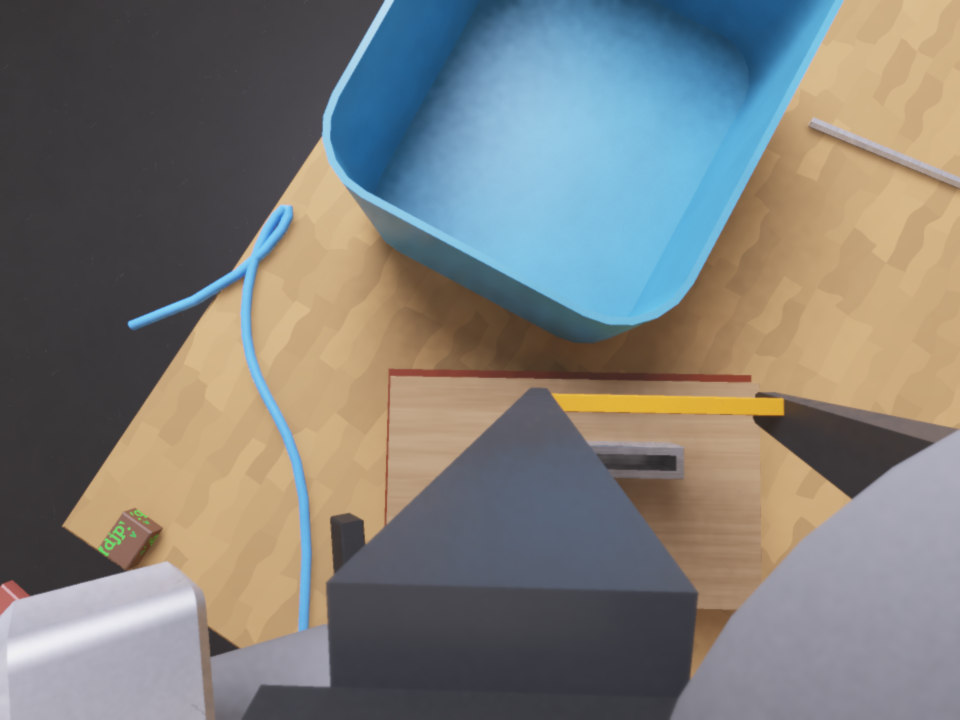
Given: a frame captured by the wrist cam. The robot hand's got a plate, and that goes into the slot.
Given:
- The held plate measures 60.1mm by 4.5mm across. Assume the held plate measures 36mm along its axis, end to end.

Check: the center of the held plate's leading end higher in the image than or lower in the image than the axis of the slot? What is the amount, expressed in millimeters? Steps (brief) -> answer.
Leading end at [630, 401], slot at [589, 461]
Gap along the axis ≈ 15.1 mm
Pushed straight in, it lands at [619, 400]
Its miss has a component of 60.5 px up in the image
Scale that way ≈ 2.81 px/mm
Offset = 60.5 / 2.81 = 21.5 mm
=> higher, 21.5 mm

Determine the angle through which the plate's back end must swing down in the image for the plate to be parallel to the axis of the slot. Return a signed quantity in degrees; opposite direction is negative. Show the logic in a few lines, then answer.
Leading end at [630, 401]
30 mm back along its center line: [660, 404]
If it were straight, that would be at [660, 404]
The difference has a component of 0.0 px up in the image
At about 3.69 px/mm, that's 0.0 / 3.69 = 0.0 mm
Its back end leans asin(0.0 / 30) = 0° that way
=> 0

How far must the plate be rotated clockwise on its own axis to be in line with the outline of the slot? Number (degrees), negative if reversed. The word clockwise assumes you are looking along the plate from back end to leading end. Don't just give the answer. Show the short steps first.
Across its leading end, its midline runs from [630, 408] to [630, 395]
Matched to the slot, that would run from [630, 408] to [630, 395]
So it's rolled about 0°
=> 0

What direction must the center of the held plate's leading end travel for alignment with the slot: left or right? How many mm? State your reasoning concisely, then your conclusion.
Leading end at [630, 401], slot at [589, 461]
Gap along the axis ≈ 15.1 mm
Pushed straight in, it lands at [619, 400]
Its miss has a component of 30.5 px right
Scale that way ≈ 2.81 px/mm
Offset = 30.5 / 2.81 = 10.9 mm
=> left, 10.9 mm
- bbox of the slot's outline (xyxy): [503, 451, 676, 471]
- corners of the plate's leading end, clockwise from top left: [539, 393], [722, 396], [722, 410], [539, 406]
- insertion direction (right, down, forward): [0.02, 0.06, 1.00]
